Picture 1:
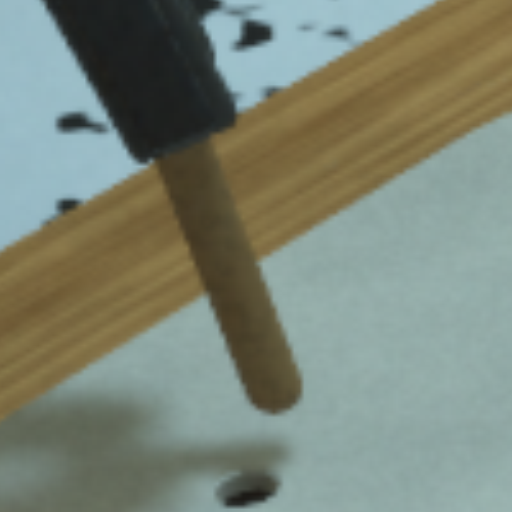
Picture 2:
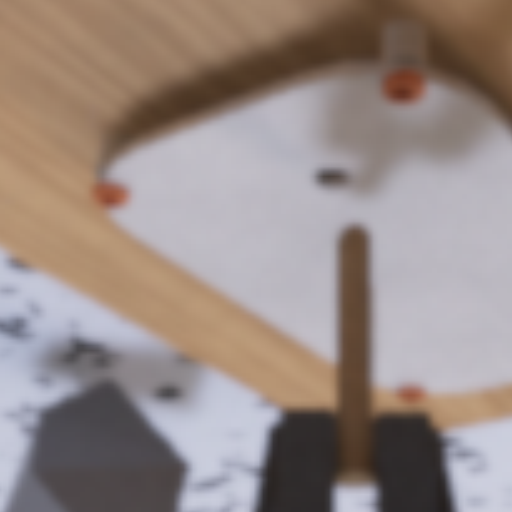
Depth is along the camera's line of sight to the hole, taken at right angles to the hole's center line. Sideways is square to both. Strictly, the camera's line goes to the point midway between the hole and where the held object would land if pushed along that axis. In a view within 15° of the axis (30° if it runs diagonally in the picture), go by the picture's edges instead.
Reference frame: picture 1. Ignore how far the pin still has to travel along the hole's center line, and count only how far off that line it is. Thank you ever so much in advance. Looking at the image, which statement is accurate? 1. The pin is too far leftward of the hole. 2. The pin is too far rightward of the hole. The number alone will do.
2
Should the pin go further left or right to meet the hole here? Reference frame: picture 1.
left
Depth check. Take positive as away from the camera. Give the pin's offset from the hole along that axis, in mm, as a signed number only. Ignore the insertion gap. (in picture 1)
+3.4
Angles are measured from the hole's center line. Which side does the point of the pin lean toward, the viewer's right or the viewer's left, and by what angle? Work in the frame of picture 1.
The viewer's right, 7°
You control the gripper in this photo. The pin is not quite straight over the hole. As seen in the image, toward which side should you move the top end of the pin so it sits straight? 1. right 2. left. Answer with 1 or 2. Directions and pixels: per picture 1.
1
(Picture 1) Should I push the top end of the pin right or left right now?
Right
